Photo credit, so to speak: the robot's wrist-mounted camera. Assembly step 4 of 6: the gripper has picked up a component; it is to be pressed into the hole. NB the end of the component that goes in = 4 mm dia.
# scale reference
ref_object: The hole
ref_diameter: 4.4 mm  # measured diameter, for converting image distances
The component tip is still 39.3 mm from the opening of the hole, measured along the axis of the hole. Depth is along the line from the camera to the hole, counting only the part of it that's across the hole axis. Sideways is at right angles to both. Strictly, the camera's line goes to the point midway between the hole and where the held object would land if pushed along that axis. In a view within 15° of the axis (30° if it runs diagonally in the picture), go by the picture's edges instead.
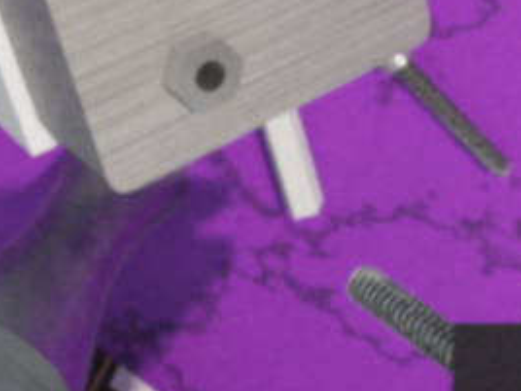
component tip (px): [361, 282]
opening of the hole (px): [210, 76]
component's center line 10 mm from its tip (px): [421, 326]
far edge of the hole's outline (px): [222, 84]
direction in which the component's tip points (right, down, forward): [-0.63, -0.26, 0.73]
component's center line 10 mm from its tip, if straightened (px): [421, 326]
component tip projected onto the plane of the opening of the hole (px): [185, 154]
